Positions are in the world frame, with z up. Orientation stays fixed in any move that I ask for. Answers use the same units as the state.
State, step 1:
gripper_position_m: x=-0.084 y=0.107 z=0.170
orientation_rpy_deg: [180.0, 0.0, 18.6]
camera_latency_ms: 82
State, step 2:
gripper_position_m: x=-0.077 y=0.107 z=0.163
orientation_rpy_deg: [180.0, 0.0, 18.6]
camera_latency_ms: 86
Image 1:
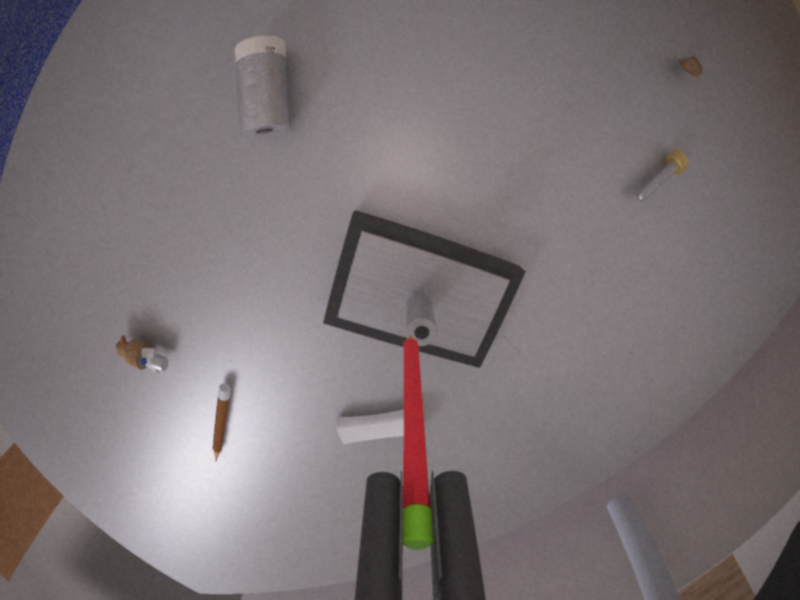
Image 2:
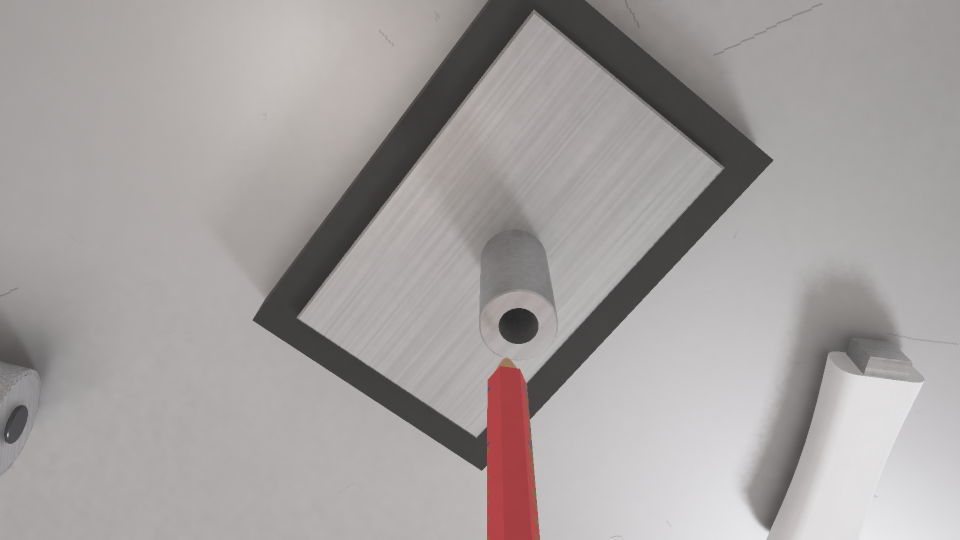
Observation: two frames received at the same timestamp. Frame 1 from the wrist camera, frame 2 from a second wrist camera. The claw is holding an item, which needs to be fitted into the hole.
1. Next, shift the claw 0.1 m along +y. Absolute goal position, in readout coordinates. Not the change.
x=-0.077 y=0.207 z=0.163
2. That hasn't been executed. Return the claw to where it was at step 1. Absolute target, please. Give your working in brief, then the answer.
Now at x=-0.077 y=0.107 z=0.163
Move by x=-0.007 y=0.000 z=0.007
x: -0.077 - 0.007 = -0.084
y: 0.107 + 0.000 = 0.107
z: 0.163 + 0.007 = 0.170
Final answer: x=-0.084 y=0.107 z=0.170
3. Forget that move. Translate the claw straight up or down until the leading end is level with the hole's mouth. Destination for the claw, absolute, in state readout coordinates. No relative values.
x=-0.077 y=0.107 z=0.159
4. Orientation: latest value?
[180.0, 0.0, 18.6]
